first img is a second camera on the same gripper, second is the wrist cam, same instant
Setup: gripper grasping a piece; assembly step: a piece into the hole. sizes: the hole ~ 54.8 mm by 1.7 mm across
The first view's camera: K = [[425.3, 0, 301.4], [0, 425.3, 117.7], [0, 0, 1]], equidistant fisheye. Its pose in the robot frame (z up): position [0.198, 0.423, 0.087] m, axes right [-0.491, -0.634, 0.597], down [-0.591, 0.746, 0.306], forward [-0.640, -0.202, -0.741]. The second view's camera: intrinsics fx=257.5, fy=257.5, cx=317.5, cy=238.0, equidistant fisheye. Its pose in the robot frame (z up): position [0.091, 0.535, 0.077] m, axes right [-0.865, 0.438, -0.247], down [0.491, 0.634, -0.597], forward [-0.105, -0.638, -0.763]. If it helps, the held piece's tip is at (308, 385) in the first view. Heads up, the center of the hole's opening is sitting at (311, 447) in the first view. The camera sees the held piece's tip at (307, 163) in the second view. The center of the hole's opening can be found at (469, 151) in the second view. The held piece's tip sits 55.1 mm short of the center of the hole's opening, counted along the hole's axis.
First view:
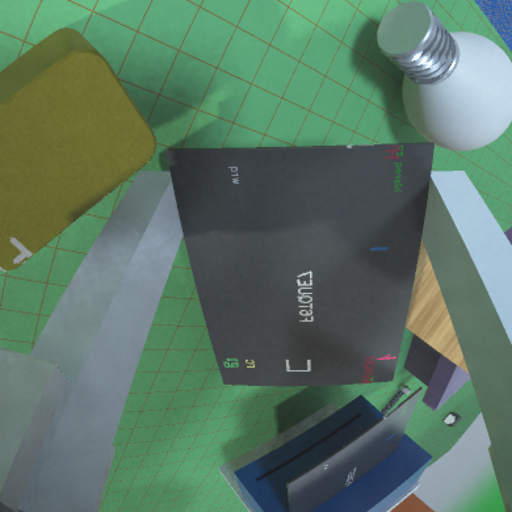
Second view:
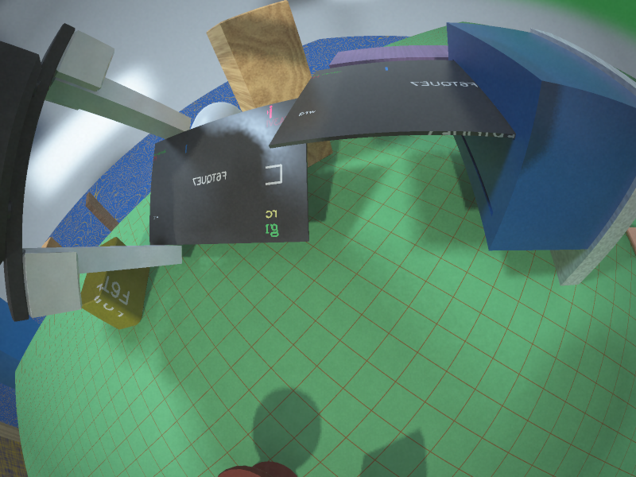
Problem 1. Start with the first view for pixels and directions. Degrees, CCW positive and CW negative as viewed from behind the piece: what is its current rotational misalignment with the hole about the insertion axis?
-36.7°

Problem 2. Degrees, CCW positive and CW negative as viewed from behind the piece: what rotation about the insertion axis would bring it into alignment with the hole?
36.7°

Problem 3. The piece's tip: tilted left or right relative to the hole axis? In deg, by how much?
1.6 degrees right

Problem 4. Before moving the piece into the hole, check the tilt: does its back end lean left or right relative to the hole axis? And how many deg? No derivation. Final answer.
1.6 degrees left

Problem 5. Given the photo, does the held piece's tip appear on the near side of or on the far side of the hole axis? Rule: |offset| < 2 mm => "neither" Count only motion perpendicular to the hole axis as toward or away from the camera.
neither

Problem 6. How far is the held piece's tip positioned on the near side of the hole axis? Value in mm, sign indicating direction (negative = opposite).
1

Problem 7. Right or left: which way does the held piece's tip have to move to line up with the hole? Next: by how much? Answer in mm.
2 mm right

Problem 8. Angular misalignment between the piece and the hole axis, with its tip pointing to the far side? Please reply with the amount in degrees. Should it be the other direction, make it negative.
0.7

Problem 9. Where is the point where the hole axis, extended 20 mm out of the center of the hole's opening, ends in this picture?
(312, 428)

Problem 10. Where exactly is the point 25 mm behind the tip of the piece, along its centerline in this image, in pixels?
(306, 340)

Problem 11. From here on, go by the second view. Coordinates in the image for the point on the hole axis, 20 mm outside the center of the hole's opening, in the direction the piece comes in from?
(410, 151)

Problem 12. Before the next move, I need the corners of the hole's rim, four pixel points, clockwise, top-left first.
(452, 113), (492, 210), (491, 214), (452, 116)

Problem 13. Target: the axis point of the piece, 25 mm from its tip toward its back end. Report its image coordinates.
(245, 172)

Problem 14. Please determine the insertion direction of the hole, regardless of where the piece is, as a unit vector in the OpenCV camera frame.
[0.95, 0.00, -0.31]

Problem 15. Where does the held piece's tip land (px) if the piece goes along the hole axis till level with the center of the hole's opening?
(471, 157)

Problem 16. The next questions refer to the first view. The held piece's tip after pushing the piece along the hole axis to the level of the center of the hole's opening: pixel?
(306, 449)

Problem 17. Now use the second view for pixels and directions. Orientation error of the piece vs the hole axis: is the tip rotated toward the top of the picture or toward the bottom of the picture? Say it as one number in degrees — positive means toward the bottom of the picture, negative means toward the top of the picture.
-1.3

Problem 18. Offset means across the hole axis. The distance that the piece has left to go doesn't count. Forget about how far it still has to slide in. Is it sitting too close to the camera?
Yes

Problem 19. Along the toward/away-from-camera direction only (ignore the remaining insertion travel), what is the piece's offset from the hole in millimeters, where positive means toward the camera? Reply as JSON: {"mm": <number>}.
{"mm": 1}
